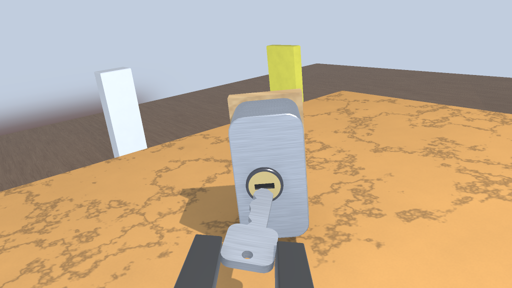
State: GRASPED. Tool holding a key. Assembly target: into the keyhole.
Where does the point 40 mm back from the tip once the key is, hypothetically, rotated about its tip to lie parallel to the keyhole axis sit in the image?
(262, 242)

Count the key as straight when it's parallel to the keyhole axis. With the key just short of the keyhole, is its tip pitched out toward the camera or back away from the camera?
Out toward the camera

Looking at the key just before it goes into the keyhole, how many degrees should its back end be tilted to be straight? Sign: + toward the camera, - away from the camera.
+9°

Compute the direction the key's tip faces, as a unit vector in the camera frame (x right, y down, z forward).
[0.16, -0.48, 0.86]

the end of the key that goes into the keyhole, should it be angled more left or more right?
left

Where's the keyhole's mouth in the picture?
(264, 186)

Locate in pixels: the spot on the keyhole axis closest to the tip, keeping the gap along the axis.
(264, 192)

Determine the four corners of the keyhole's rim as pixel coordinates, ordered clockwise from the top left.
(254, 184), (274, 182), (274, 188), (255, 189)

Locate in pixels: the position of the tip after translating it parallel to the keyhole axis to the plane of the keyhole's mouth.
(264, 184)

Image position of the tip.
(264, 190)

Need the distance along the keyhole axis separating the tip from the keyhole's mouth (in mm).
6.3 mm

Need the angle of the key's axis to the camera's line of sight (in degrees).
37 degrees
